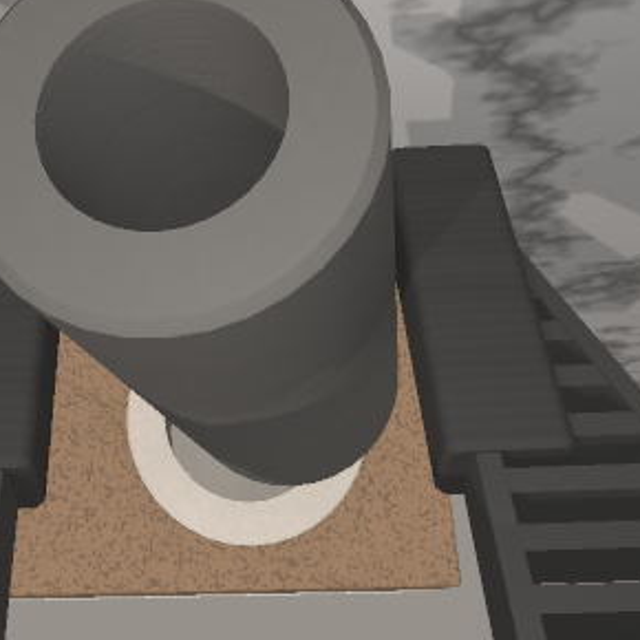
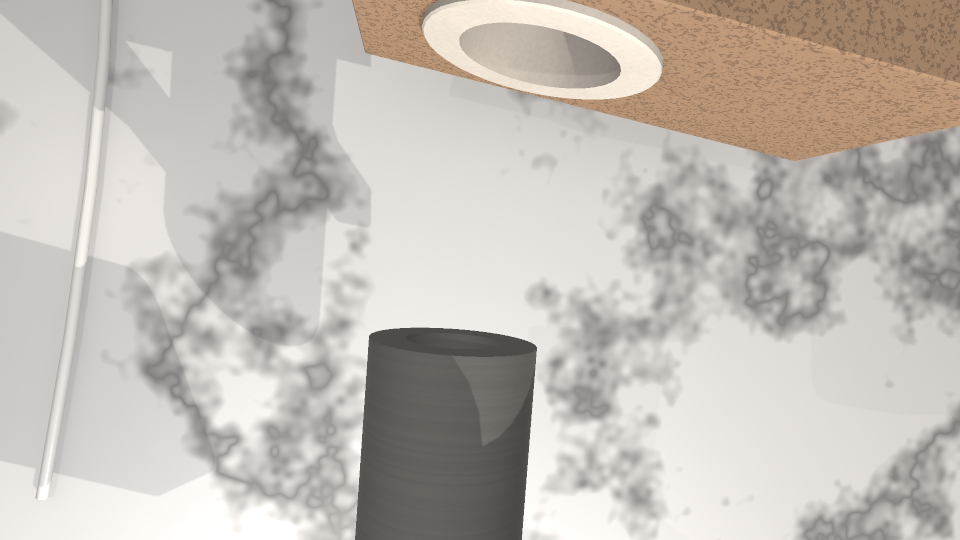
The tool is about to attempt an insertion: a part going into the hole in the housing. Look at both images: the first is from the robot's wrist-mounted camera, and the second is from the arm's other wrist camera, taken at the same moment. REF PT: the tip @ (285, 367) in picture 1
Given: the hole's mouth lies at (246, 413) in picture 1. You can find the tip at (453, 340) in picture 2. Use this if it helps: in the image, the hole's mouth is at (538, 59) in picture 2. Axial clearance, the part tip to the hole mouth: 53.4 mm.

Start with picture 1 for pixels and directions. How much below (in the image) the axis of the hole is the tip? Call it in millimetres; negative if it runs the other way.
3
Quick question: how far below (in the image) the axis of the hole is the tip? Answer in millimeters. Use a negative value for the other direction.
3
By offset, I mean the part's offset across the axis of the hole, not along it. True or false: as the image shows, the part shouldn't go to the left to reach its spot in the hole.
False
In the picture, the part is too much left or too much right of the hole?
Too much right
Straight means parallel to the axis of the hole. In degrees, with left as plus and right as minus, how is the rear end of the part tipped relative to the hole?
+8°
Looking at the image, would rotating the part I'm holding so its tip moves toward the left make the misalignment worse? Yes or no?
No
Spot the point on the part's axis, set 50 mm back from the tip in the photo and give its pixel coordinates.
(228, 250)
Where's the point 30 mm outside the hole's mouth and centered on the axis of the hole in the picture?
(247, 378)
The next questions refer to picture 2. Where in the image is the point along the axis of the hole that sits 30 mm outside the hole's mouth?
(504, 219)
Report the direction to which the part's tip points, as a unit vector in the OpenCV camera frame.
[0.08, -1.00, -0.04]
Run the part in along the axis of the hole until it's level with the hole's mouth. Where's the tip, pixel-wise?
(516, 46)
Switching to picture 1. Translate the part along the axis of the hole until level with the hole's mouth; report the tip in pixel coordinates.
(274, 432)
